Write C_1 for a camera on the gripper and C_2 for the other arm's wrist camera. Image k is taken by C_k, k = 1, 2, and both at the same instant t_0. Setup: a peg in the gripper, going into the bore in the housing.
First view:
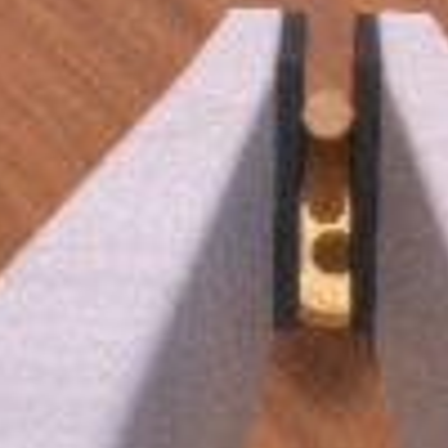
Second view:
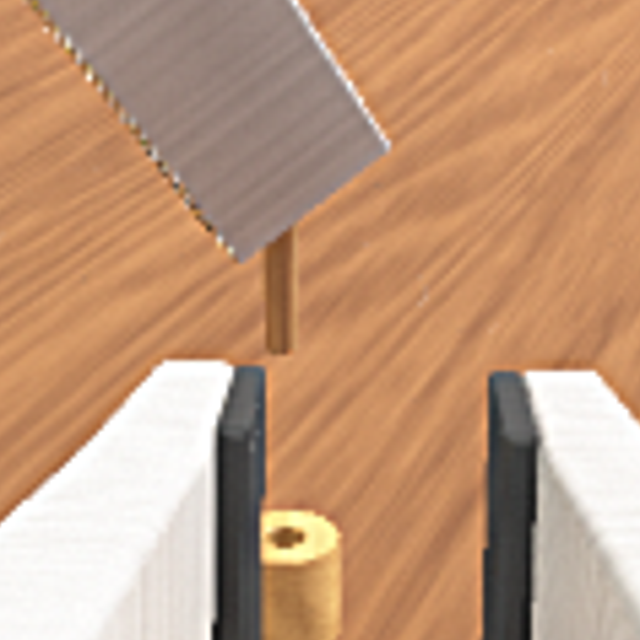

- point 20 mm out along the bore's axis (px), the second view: (283, 397)
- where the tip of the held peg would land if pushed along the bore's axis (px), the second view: (283, 532)
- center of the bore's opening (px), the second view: (285, 536)
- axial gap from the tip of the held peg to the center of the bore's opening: 26 mm
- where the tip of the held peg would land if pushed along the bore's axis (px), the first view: (324, 250)
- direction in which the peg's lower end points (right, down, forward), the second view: [0.00, 0.94, 0.35]
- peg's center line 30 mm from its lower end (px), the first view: (327, 129)
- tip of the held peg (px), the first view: (326, 205)
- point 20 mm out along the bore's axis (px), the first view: (336, 219)
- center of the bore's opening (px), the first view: (334, 252)
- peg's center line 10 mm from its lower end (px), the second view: (280, 275)
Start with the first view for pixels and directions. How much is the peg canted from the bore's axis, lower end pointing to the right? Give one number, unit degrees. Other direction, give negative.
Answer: 0
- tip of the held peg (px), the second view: (281, 349)
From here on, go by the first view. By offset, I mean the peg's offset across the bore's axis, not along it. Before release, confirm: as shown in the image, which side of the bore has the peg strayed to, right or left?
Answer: Left
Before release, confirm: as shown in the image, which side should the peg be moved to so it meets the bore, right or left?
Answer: Right
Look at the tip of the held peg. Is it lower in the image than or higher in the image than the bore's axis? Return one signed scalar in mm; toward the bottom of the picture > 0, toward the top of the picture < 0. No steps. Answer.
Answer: 0
